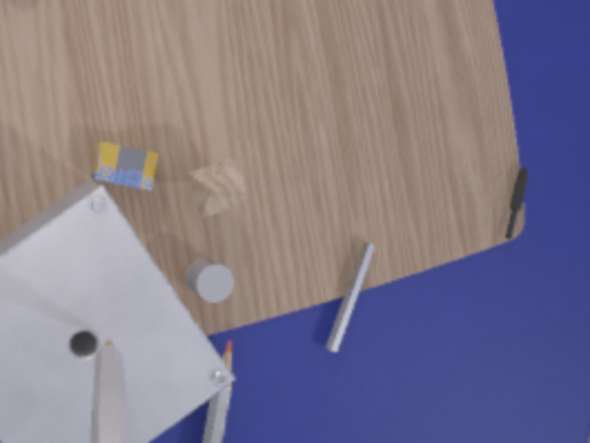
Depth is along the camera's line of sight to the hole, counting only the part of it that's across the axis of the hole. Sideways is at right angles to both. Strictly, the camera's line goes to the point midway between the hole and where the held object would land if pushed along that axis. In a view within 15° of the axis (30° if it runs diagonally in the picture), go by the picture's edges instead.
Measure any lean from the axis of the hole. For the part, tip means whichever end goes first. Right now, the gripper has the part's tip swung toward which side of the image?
Right
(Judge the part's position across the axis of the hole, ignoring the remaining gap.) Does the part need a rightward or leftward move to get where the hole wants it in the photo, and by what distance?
Leftward, 9.5 mm
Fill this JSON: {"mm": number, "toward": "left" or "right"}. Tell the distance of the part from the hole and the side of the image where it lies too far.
{"mm": 9.5, "toward": "right"}
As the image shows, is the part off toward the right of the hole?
Yes
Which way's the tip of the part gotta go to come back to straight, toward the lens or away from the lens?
Toward
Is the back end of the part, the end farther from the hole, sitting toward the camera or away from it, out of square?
Toward the camera
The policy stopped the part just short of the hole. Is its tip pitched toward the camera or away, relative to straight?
Its tip is pitched away from the camera.
